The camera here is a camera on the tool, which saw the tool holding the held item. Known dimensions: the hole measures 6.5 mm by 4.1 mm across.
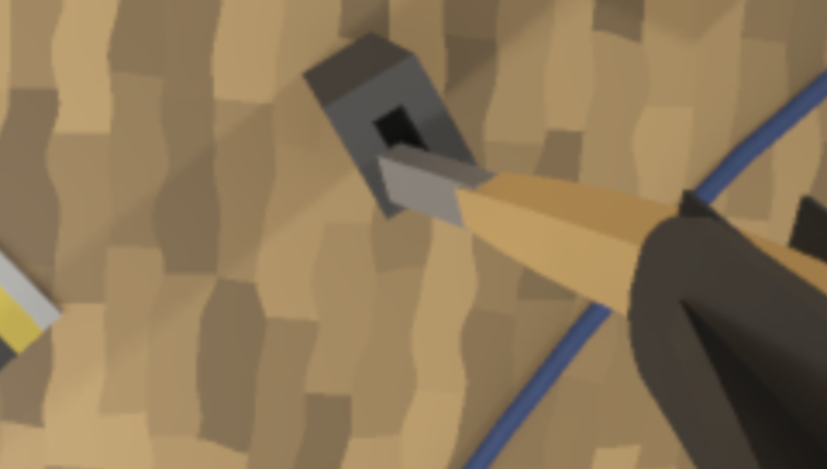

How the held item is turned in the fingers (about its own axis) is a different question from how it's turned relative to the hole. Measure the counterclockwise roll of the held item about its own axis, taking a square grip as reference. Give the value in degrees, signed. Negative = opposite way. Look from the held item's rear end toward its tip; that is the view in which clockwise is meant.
24

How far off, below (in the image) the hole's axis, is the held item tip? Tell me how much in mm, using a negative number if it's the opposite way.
3.7

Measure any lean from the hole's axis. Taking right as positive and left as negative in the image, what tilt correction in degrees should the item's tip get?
29°

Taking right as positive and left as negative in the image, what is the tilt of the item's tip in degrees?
-29°

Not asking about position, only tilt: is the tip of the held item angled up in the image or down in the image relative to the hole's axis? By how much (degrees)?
1 degree up

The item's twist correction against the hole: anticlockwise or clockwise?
The twist correction is anticlockwise.

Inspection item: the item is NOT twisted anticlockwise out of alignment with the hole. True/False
True
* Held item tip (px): (394, 172)
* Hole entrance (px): (401, 137)
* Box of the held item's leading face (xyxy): [376, 143, 411, 200]
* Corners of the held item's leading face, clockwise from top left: (376, 155), (398, 143), (411, 188), (389, 200)
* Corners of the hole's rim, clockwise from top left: (372, 121), (402, 103), (430, 153), (400, 171)

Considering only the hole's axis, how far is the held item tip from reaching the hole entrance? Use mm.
Can't tell exactly from nearly end-on: roughly 0 to 10 mm. A side view would help.
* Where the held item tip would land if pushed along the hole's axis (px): (392, 170)
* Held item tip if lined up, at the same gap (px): (403, 139)
